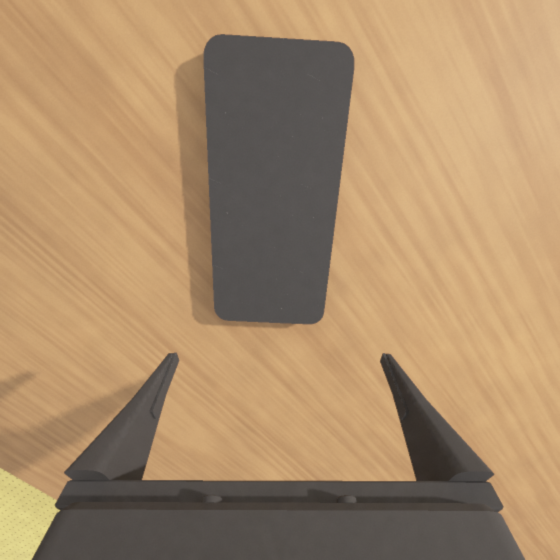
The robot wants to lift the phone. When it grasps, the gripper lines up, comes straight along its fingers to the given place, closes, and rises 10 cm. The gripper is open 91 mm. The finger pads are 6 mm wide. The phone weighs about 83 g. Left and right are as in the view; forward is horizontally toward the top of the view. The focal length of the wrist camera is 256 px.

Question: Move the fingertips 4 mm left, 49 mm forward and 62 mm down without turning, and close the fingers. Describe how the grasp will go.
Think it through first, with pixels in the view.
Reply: Open fingertips: (199, 225) and (348, 225)
Their height above the table: 5 mm
Way in: clear.
The fingers overlap it by 5 mm from their tips.
Width at the pads: 73 mm
Once gripped, the pads press on it head-on.
Weight: about 83 g
Center of mass: (273, 205)
The pads can hold that.
Answer: It's held firmly, and lifts cleanly.
